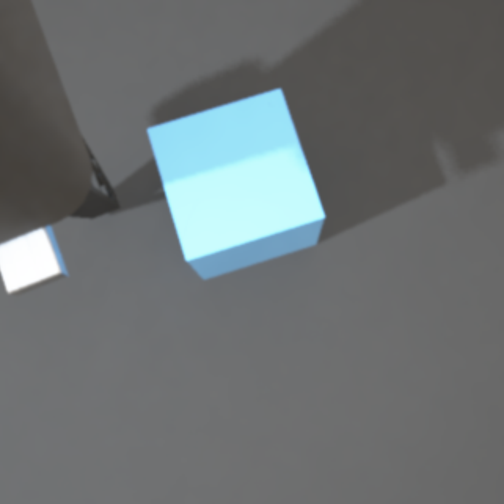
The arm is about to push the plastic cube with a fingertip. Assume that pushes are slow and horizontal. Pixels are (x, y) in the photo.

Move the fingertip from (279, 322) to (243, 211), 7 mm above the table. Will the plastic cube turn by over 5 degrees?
No
